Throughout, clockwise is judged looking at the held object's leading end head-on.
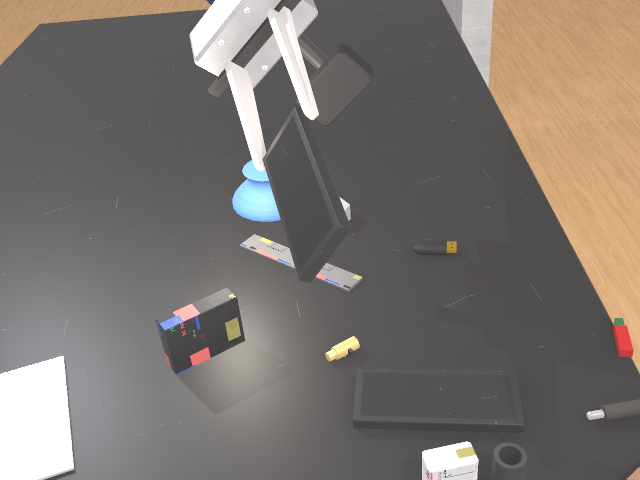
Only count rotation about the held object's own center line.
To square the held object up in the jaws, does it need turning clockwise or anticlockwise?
Clockwise

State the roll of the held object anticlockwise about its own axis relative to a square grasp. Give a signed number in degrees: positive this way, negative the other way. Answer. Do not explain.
11

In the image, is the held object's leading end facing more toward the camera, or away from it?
Toward
